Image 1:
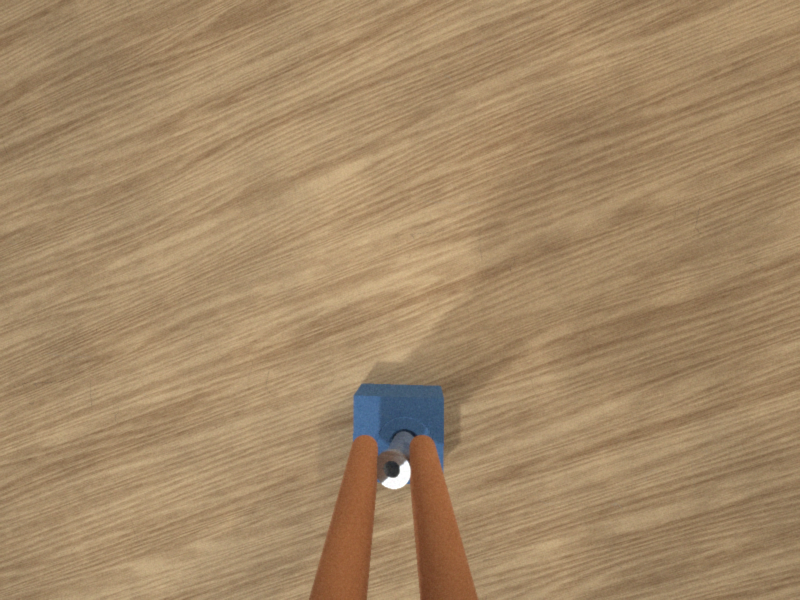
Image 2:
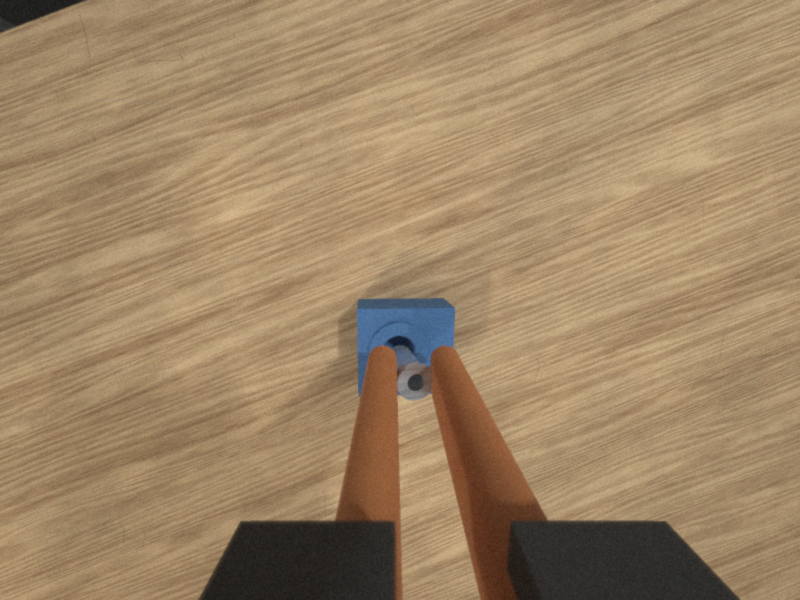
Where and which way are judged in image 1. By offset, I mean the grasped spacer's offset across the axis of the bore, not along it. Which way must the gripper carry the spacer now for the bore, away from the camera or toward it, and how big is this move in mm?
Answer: Away from the camera, 2 mm.
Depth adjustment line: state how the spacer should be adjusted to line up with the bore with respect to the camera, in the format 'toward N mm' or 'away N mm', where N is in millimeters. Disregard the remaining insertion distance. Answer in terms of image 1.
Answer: away 2 mm
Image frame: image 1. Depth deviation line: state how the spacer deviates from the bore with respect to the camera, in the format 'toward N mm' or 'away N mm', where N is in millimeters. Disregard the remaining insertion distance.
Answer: toward 2 mm
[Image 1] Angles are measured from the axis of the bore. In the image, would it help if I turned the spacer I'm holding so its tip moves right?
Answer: No
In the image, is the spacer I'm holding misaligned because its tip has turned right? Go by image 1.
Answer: Yes
